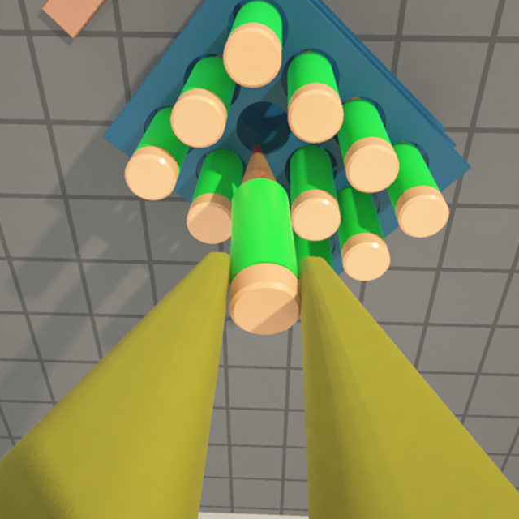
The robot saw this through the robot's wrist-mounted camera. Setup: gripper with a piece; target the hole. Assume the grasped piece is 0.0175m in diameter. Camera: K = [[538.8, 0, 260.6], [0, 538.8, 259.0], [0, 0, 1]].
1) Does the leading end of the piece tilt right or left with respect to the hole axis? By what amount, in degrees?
4° left
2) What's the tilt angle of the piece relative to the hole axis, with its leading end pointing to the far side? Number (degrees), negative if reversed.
-4
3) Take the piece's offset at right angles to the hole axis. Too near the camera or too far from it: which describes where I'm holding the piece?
Too near the camera.
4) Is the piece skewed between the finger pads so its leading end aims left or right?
Left
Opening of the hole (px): (263, 128)
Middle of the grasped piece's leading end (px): (257, 147)
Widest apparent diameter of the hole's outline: 55 px
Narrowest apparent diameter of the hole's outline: 52 px
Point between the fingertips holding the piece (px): (265, 265)
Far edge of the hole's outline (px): (261, 154)
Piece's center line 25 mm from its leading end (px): (258, 181)
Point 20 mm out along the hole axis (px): (262, 147)
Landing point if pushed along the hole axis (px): (259, 123)
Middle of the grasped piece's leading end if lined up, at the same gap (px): (261, 153)
